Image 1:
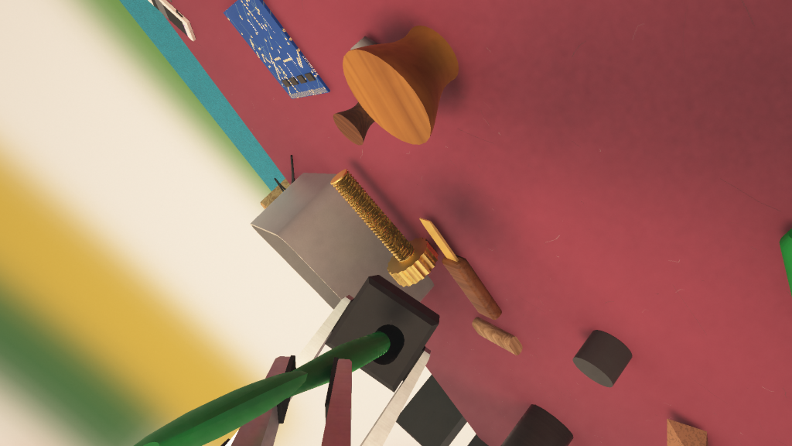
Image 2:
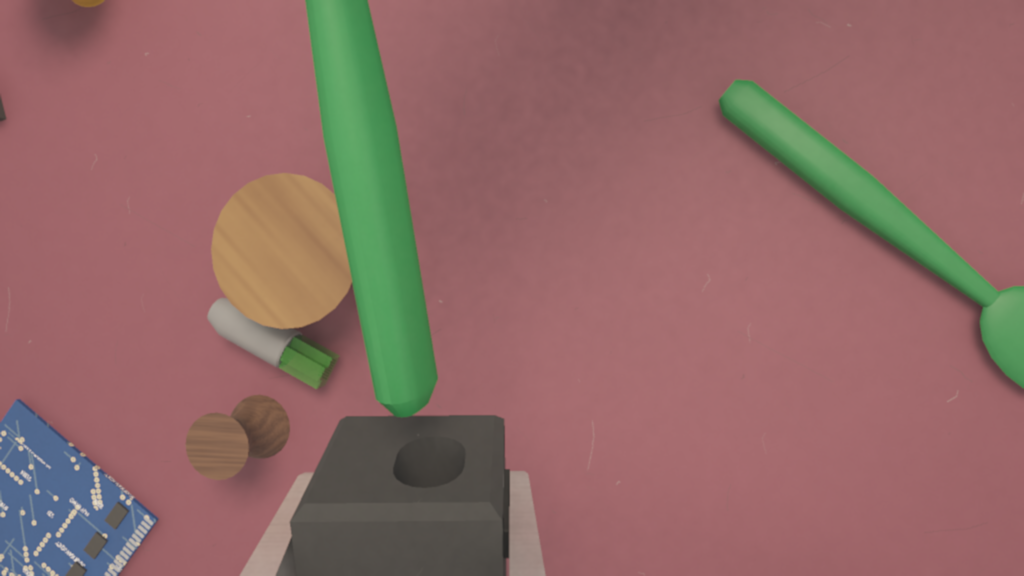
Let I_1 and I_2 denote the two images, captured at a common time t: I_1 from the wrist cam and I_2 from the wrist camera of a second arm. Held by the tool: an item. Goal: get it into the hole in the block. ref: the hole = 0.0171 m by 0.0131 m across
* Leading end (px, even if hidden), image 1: [376, 344]
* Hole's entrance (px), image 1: [385, 344]
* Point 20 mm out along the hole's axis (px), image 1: [380, 352]
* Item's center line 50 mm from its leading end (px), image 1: [340, 361]
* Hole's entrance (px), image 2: [430, 460]
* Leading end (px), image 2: [410, 406]
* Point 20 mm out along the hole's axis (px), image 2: [424, 362]
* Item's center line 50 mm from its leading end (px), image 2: [359, 126]
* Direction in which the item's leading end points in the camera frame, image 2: [0.11, 0.94, 0.32]
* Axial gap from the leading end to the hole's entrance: 11 mm
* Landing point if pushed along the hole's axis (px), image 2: [414, 460]
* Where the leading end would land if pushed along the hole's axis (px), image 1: [380, 340]
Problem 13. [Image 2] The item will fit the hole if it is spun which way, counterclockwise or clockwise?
counterclockwise
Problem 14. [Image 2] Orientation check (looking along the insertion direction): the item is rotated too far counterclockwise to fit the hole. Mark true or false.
False
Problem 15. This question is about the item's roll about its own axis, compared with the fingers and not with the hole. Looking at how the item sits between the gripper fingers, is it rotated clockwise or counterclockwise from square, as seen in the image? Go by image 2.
Counterclockwise
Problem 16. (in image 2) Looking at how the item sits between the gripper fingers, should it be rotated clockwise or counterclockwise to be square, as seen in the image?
Clockwise
